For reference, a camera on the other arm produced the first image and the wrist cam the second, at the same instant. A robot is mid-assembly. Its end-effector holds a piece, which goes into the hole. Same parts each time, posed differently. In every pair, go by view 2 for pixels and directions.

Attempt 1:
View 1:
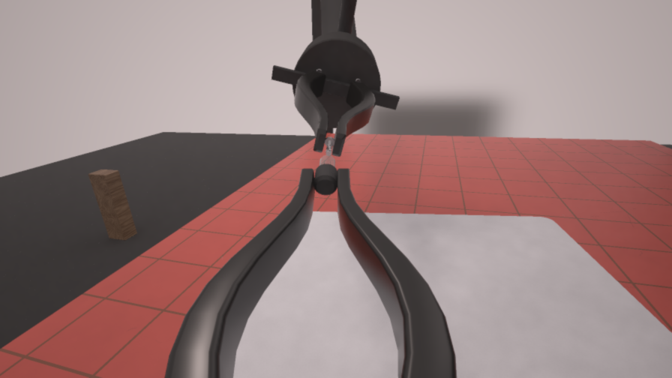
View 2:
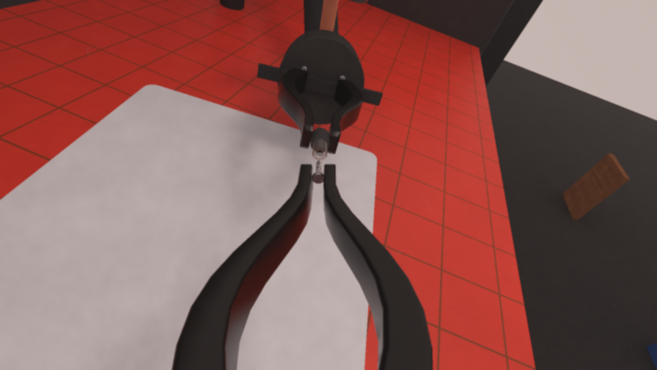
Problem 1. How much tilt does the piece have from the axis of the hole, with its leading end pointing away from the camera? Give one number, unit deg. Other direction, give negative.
0

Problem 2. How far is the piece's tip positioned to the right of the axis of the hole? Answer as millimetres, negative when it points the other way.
-0.1

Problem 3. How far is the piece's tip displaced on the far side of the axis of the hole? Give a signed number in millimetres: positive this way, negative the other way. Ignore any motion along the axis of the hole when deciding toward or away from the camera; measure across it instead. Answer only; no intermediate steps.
+0.1
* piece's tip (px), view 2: [319, 162]
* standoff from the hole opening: 9.4 mm

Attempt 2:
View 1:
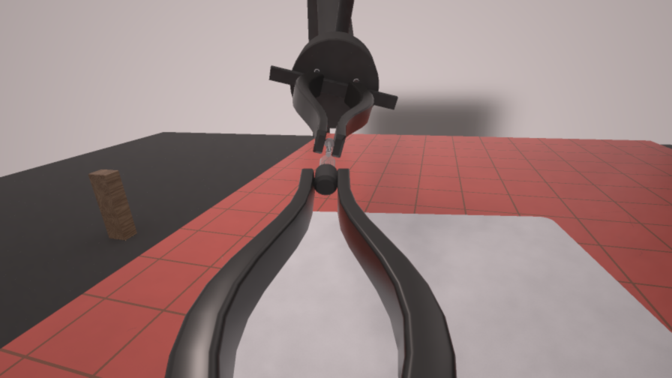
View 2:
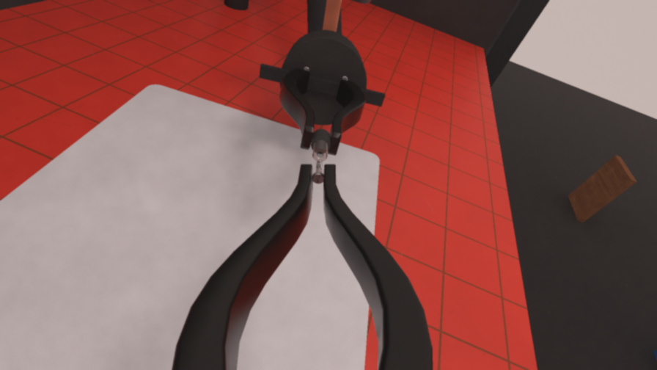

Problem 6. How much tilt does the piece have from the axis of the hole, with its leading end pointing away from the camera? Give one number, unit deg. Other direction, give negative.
0

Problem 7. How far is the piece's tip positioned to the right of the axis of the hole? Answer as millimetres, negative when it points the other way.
0.0

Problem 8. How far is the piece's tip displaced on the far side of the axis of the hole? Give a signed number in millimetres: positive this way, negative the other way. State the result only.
0.0
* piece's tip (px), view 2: [319, 162]
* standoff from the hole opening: 7.9 mm

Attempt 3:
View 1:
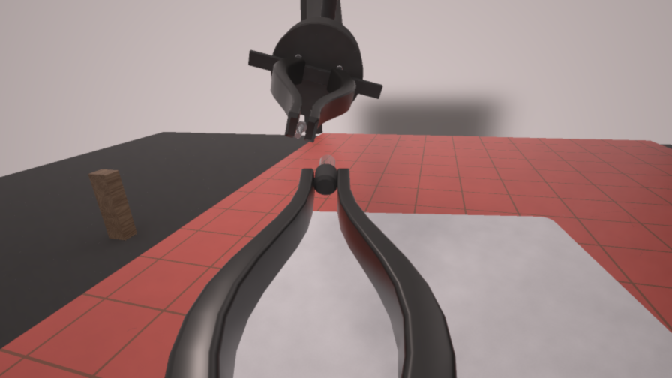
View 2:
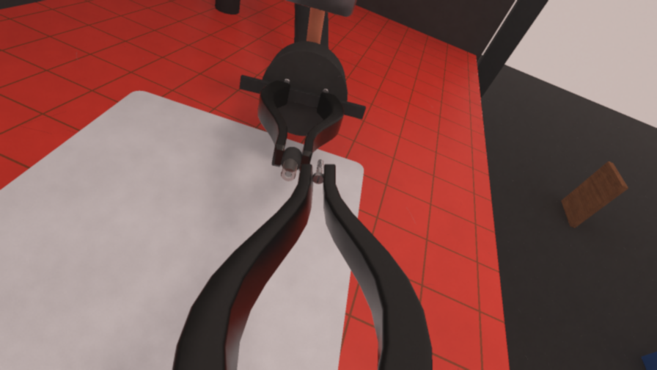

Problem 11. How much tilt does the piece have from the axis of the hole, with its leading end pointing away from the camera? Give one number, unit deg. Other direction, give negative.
-4

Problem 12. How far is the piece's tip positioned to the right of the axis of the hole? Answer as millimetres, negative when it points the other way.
+15.6

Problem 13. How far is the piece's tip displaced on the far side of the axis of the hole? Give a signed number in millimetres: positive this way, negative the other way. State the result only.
-12.1
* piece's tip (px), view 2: [320, 161]
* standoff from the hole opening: 2.0 mm

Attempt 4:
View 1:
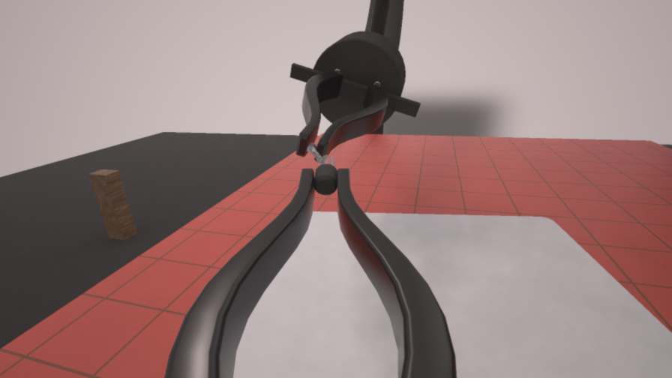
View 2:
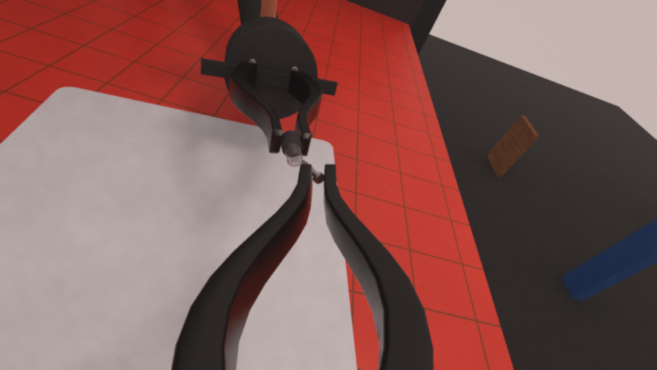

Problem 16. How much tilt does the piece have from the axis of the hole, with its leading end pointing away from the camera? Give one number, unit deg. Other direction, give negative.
-9

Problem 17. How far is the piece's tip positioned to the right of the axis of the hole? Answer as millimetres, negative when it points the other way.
+3.9

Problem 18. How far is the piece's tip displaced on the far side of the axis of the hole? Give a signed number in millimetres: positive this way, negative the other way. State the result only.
+1.2
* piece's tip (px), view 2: [303, 161]
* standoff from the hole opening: 1.4 mm
